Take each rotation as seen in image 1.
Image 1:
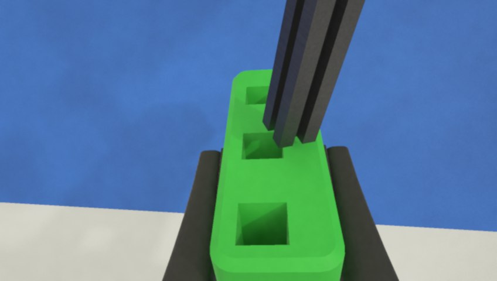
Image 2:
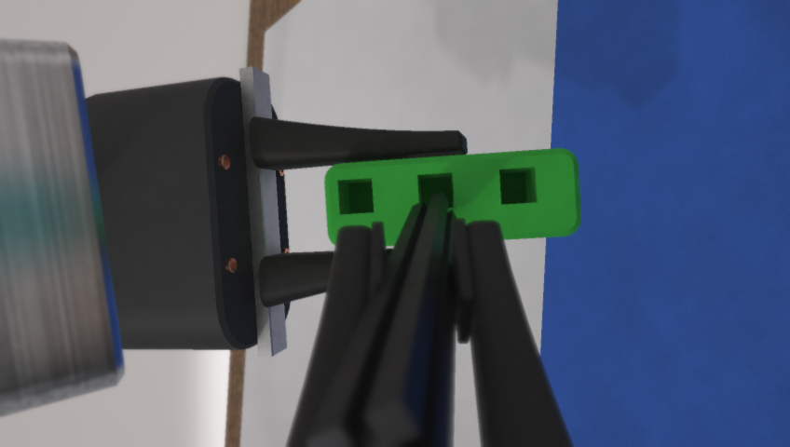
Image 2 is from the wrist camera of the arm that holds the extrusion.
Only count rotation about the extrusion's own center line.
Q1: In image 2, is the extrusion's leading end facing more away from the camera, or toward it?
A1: Away

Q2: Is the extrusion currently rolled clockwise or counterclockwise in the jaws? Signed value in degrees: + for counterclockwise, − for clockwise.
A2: 26

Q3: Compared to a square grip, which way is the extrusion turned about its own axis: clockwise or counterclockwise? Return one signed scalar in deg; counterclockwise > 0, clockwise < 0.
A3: 26
